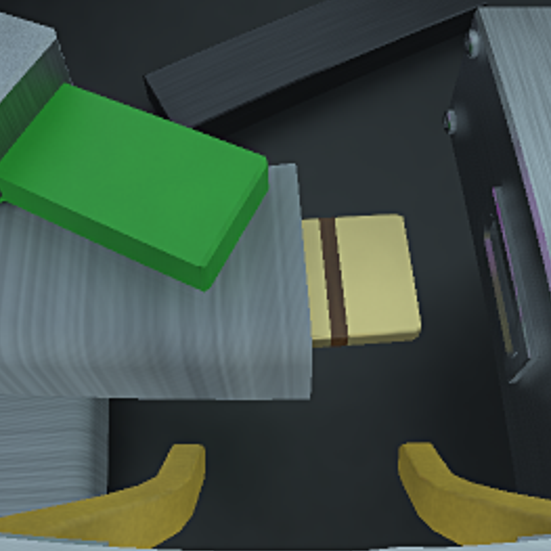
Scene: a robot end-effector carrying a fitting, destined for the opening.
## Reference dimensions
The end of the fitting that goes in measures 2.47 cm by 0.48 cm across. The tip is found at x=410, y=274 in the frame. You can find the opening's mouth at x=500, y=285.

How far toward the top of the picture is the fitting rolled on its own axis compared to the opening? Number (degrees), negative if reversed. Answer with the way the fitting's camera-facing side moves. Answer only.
+3
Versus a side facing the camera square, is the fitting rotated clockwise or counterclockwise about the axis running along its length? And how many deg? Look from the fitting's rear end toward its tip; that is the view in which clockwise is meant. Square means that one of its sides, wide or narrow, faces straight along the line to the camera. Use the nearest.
27 degrees counterclockwise
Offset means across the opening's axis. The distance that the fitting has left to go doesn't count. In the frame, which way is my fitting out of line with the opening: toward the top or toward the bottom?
top
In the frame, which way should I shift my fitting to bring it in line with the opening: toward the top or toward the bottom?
bottom
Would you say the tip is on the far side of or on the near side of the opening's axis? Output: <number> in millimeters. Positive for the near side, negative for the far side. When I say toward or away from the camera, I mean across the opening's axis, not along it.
+1.9
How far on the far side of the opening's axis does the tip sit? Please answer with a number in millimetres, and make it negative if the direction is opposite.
-1.9
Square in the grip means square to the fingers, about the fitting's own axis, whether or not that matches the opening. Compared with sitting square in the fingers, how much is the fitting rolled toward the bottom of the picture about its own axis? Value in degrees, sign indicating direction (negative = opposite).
0
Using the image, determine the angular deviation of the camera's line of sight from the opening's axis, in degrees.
72
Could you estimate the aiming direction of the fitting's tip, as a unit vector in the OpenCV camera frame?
[1.00, -0.06, 0.02]
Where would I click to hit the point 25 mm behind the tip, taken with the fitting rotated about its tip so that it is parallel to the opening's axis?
x=274, y=284
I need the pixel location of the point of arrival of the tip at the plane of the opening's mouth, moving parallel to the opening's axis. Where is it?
x=502, y=267
